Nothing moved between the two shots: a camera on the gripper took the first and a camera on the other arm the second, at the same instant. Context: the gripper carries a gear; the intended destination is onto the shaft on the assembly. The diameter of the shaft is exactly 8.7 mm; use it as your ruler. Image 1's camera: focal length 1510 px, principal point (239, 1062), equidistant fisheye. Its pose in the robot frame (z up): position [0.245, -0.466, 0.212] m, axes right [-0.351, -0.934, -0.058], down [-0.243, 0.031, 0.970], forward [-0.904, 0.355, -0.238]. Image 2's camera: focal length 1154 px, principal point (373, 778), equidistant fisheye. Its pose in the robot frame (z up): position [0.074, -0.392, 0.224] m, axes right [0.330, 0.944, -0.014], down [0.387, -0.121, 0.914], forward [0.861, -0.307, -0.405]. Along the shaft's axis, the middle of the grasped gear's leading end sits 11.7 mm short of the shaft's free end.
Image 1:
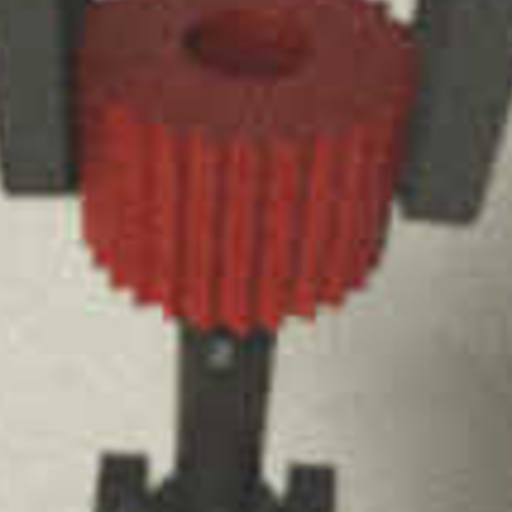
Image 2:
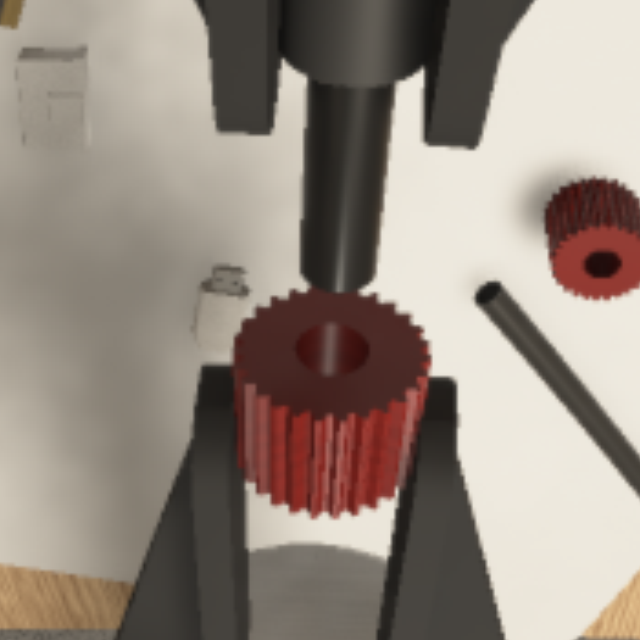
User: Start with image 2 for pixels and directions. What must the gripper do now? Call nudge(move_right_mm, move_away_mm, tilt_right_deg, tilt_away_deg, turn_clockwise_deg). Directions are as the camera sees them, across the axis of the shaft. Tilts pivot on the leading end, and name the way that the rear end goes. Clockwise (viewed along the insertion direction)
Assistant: nudge(0.0, 0.1, 0, 0, 0)
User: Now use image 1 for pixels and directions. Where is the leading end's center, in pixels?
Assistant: (234, 224)
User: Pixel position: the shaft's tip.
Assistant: (228, 318)
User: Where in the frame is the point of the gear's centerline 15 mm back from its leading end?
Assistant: (244, 82)
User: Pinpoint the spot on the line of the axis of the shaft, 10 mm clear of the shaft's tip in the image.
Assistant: (233, 237)
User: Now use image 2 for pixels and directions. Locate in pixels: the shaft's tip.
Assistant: (337, 277)
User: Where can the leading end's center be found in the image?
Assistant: (332, 349)
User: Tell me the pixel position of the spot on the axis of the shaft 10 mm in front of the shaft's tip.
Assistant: (333, 339)
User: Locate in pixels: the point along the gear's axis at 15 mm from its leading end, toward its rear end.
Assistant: (327, 430)
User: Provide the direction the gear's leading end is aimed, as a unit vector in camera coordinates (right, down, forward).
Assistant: [0.07, -0.41, -0.91]
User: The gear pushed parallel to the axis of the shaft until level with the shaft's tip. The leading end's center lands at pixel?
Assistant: (337, 277)
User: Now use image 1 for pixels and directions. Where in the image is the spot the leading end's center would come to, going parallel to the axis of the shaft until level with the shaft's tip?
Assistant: (227, 319)
